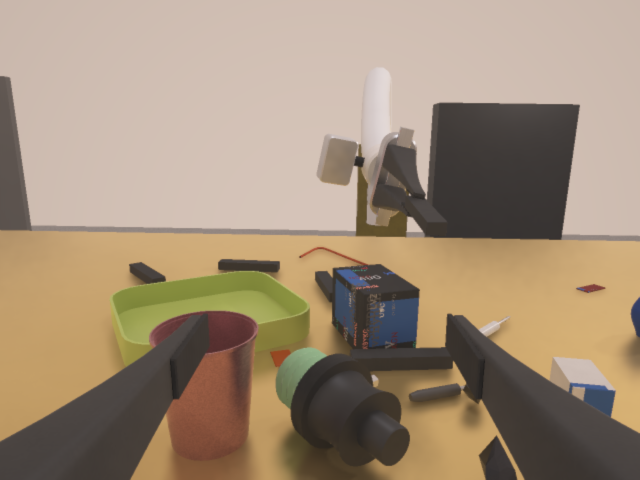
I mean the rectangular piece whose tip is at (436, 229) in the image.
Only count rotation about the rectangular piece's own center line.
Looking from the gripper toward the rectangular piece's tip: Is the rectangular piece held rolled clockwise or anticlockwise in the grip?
Clockwise
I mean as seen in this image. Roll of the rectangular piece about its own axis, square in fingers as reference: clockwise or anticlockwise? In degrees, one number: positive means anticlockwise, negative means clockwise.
11
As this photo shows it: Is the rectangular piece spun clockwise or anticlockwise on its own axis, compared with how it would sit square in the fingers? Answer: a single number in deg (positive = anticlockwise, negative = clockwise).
11
